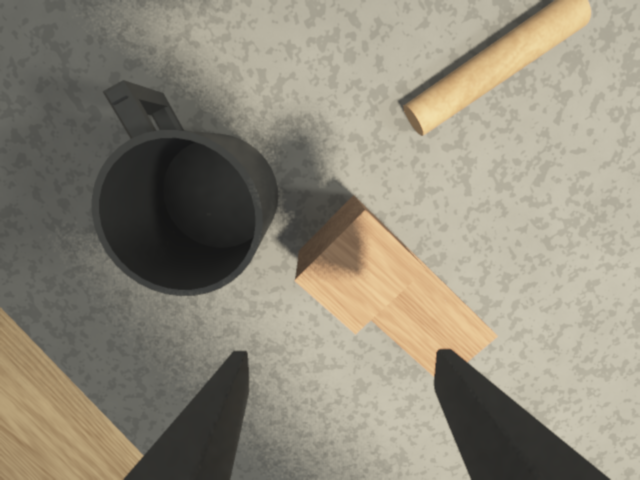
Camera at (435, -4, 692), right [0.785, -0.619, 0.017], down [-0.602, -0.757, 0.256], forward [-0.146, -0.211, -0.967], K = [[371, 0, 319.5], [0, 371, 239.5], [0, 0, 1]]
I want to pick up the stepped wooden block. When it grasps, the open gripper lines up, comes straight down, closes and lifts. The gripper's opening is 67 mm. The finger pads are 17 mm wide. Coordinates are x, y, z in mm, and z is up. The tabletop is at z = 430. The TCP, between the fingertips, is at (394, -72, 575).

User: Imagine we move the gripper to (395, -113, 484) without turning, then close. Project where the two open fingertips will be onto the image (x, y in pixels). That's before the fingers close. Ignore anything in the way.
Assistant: (318, 326) and (426, 325)

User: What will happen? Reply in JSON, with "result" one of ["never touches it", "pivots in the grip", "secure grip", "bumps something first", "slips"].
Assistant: {"result": "slips"}
